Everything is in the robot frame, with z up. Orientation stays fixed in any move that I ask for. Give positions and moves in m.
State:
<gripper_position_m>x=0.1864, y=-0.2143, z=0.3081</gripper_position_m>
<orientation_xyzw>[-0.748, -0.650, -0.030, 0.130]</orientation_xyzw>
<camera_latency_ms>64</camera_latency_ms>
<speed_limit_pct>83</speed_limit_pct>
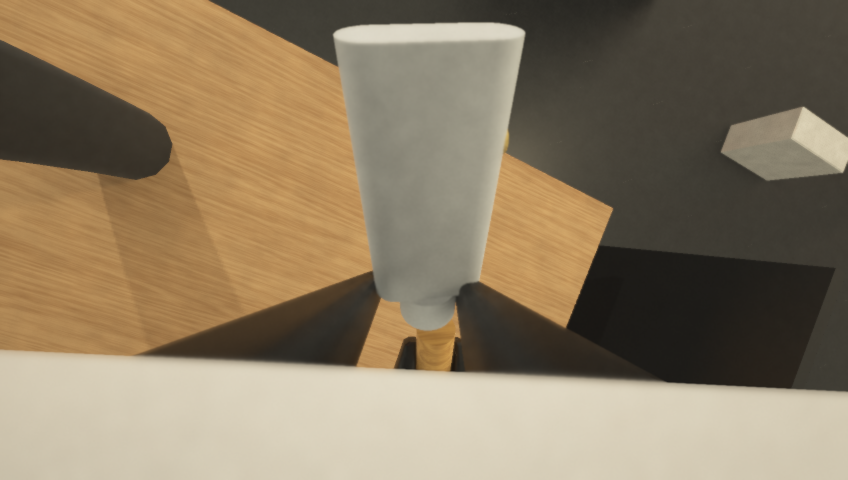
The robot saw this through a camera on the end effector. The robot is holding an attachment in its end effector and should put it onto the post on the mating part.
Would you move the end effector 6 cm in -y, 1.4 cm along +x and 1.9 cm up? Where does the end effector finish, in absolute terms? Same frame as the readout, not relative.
x=0.2004, y=-0.2743, z=0.3271
